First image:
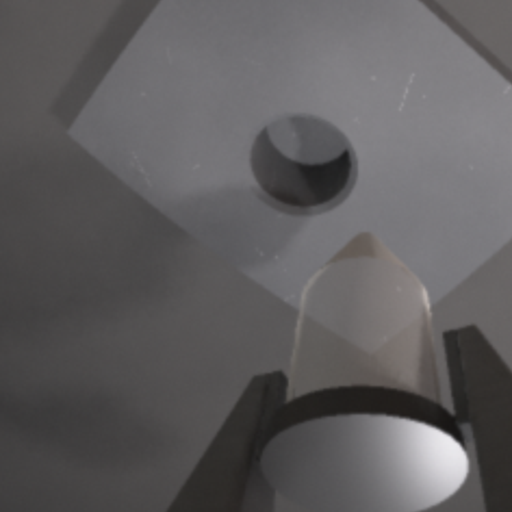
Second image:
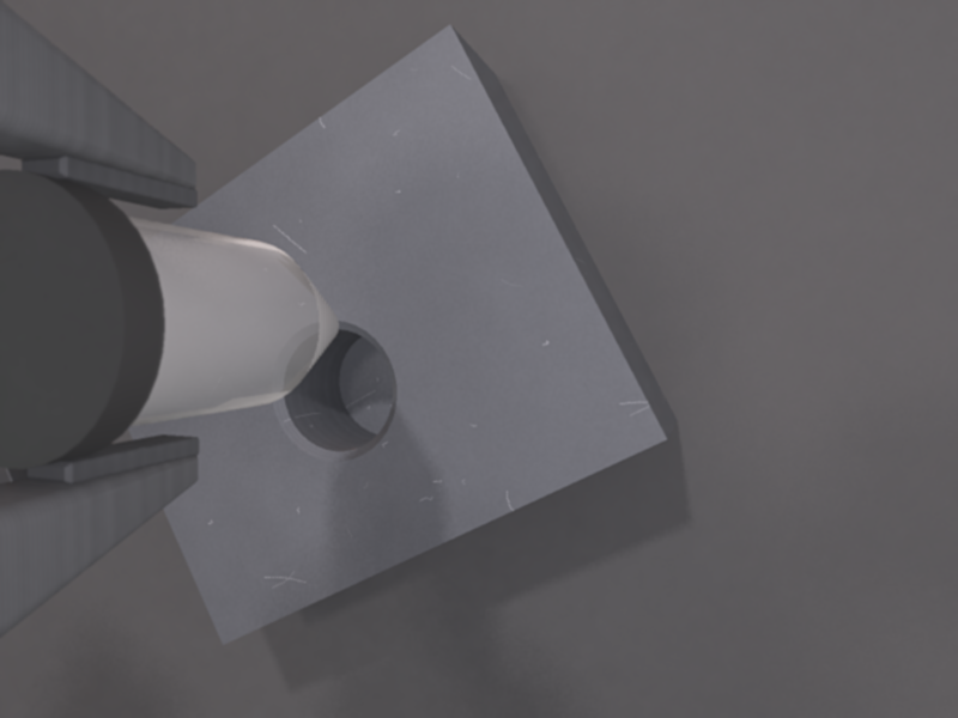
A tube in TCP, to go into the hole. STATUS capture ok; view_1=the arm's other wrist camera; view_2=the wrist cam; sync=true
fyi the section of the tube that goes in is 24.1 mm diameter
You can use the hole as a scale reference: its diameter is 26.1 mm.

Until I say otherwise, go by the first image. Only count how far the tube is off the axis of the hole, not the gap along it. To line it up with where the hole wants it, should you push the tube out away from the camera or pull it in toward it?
Pull in
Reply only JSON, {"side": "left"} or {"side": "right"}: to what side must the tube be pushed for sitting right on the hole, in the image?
{"side": "left"}
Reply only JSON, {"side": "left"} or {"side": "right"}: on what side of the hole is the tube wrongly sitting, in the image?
{"side": "right"}
